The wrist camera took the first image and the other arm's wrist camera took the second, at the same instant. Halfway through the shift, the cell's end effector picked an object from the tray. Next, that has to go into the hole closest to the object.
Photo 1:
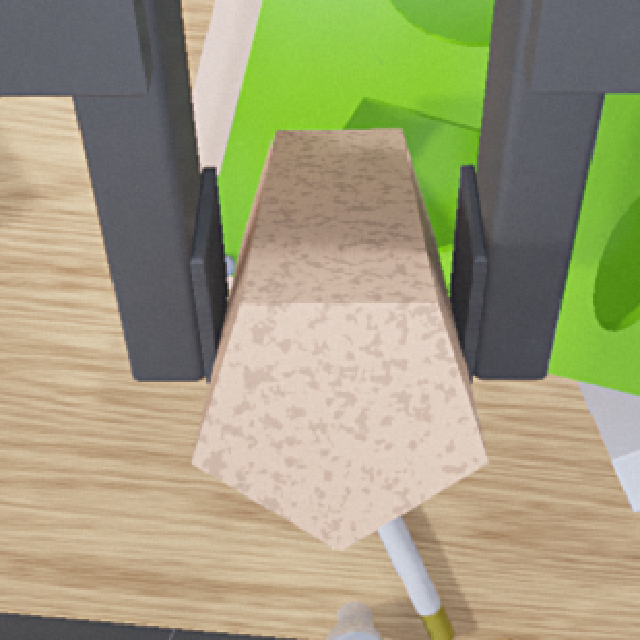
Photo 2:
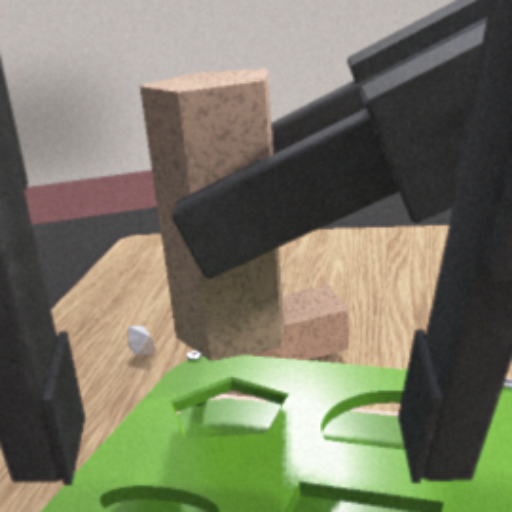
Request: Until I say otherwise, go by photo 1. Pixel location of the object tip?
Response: (338, 211)
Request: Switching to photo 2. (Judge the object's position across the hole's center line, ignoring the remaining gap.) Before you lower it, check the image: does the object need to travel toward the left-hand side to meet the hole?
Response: Yes
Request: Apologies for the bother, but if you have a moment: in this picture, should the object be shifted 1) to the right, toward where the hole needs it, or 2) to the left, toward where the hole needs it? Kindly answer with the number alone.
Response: 2
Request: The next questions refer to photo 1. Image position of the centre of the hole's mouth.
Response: (399, 192)
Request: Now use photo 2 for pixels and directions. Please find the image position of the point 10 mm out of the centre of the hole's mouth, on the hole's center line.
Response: (225, 380)
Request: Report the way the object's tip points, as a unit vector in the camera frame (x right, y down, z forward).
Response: [0.09, 0.85, 0.51]
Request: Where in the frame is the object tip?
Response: (234, 334)
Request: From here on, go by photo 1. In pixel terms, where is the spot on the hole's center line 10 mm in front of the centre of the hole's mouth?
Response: (402, 208)
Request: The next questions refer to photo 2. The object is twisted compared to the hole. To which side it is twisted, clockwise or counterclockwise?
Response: Counterclockwise
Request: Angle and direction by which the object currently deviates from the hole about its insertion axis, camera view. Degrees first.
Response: 16° counterclockwise
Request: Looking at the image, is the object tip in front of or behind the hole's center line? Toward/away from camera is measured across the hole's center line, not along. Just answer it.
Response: behind
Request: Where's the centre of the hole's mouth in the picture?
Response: (228, 407)
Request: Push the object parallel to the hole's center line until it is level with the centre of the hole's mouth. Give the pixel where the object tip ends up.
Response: (239, 388)
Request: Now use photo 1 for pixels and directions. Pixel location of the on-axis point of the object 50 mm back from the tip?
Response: (339, 327)
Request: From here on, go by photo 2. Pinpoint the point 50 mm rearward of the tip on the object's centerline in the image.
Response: (218, 178)
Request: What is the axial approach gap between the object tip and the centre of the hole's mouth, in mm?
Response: 19.9 mm
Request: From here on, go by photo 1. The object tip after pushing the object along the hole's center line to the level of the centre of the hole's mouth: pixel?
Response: (338, 179)
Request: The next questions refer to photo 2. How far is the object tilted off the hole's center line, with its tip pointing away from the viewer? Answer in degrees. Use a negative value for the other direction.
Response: 0
